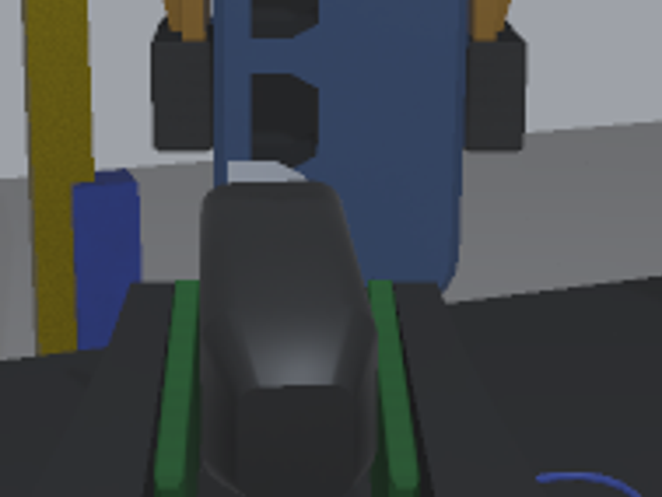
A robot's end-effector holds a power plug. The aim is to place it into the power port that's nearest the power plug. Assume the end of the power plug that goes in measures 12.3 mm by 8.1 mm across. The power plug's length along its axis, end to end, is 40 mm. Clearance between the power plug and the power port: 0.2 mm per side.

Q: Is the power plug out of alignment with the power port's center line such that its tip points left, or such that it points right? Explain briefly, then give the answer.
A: Tip at (266, 214)
30 mm back along its center line: (286, 368)
If it were straight, that would be at (265, 370)
The difference has a component of 20.5 px right
At about 12.46 px/mm, that's 20.5 / 12.46 = 1.6 mm
Its rear end leans asin(1.6 / 30) = 3° that way, so its tip points left
Final answer: left
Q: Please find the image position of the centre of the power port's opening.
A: (284, 122)
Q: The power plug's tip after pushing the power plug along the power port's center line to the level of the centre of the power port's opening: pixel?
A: (267, 131)
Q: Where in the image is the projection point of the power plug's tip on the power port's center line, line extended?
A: (286, 203)
